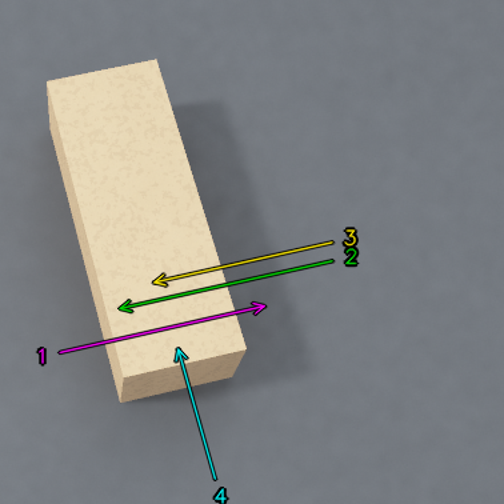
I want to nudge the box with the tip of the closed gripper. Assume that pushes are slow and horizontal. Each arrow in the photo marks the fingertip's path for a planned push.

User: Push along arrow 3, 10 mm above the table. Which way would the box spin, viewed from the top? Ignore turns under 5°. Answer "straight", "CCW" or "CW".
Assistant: CW
